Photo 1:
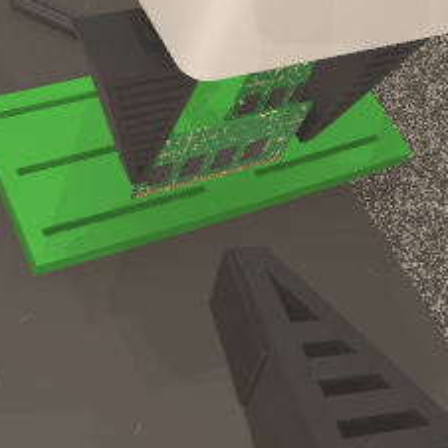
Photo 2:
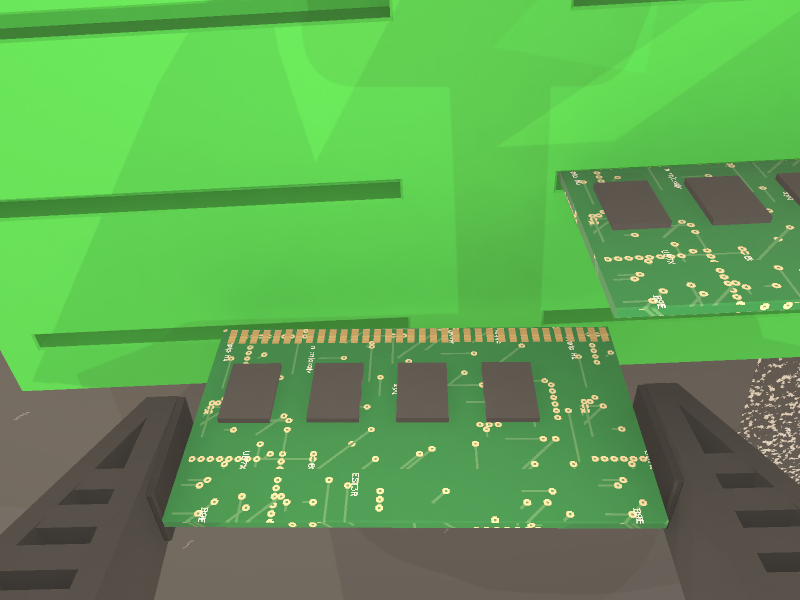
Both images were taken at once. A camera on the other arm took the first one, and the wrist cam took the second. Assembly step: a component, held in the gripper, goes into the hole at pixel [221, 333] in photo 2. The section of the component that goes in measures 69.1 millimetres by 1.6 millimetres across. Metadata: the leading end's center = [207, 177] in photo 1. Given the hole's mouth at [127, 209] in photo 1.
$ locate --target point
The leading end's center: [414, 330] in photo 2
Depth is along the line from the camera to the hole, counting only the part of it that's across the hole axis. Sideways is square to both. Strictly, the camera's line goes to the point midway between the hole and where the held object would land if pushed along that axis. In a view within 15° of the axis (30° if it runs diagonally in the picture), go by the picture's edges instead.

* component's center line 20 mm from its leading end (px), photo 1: [221, 150]
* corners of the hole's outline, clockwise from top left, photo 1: [42, 228], [203, 184], [206, 191], [45, 235]
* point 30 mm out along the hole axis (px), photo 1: [145, 166]
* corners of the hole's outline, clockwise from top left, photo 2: [33, 335], [408, 318], [408, 331], [39, 348]
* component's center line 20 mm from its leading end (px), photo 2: [413, 414]
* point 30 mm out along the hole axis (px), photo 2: [183, 460]
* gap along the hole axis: 4.0 mm
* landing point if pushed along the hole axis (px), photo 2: [413, 316]
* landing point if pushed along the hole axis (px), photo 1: [205, 183]

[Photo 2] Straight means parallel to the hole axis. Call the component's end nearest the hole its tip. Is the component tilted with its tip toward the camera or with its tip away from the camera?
It's tilted 1.9° with its tip toward the camera.

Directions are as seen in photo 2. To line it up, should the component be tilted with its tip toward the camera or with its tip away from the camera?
Tilt it 1.9° with its tip away from the camera.

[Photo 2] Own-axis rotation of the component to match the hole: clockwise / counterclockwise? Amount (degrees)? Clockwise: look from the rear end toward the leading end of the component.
counterclockwise, 1.3°

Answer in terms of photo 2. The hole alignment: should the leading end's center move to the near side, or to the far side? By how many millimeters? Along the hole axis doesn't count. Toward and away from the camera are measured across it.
far side, 10.2 mm

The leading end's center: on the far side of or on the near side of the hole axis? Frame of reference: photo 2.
near side
